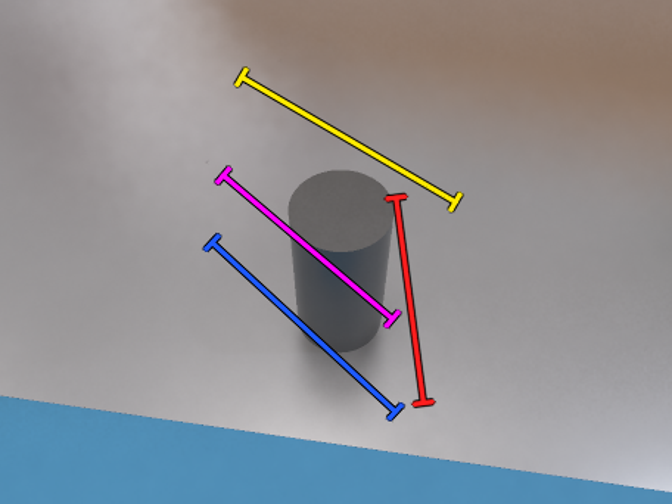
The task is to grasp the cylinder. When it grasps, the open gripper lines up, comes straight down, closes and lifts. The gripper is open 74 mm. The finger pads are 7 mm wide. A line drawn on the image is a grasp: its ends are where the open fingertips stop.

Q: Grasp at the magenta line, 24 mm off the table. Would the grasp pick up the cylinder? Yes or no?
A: Yes
